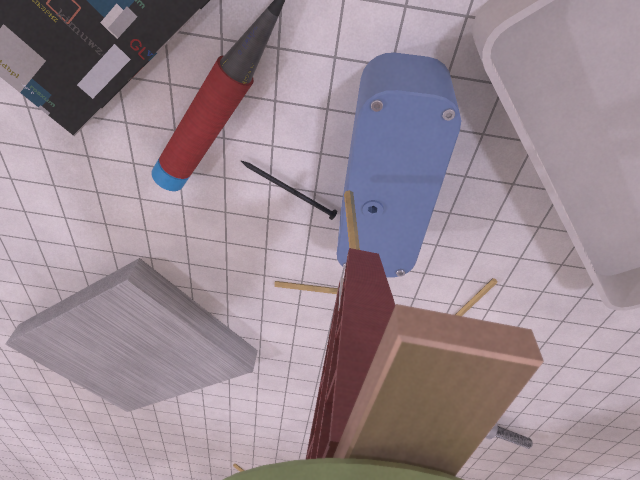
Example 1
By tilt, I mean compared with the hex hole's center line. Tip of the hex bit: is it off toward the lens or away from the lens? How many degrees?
Toward the lens, 10.9°

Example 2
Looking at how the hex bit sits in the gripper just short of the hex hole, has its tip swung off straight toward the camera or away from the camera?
Its tip has swung 10.9° toward the camera.

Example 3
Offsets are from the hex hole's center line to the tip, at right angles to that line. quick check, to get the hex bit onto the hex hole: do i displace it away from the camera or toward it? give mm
away from the camera, 12.4 mm

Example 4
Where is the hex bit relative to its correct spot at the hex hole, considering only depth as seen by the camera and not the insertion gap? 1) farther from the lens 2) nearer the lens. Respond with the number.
2

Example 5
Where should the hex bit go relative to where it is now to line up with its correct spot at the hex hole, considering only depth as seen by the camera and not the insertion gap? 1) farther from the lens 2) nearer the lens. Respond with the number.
1

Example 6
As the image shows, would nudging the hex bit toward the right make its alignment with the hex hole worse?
No

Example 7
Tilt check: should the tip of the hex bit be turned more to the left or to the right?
right

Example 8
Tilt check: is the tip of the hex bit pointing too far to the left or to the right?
left

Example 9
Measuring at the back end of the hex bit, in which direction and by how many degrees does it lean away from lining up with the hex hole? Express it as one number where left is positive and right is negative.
-7.6°
